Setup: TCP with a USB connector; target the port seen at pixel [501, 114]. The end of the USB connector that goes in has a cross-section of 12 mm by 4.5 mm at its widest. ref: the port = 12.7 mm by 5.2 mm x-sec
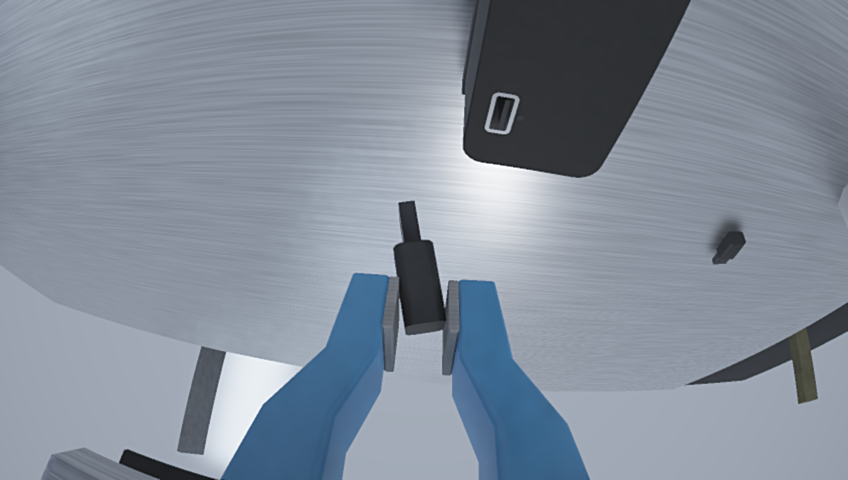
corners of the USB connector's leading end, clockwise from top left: (397, 201), (414, 199), (414, 219), (399, 221)
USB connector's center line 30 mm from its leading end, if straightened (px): (391, 312)
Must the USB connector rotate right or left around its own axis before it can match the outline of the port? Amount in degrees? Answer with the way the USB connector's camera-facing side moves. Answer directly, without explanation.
right, 2.5°
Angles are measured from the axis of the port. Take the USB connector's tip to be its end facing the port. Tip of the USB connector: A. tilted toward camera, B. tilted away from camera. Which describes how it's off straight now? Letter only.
A
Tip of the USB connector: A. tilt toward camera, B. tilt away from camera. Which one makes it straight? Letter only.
B
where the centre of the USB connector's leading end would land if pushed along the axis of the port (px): (416, 149)
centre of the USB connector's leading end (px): (406, 211)
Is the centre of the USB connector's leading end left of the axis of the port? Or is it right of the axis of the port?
left
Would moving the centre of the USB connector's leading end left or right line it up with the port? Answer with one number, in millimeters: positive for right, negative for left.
24.6
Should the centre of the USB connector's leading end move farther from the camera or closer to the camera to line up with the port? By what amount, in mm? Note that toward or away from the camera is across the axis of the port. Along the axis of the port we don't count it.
closer, 17.2 mm
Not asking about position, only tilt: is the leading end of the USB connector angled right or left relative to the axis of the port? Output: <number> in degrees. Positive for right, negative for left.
-14.7
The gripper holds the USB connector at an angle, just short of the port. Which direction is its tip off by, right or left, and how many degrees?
Left, 14.7 degrees
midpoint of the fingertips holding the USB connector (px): (422, 302)
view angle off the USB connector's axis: 62.3°
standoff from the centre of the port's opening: 24.1 mm
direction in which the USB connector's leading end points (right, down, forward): [-0.15, -0.91, 0.39]
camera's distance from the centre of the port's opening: 11.4 cm
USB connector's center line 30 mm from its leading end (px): (423, 316)
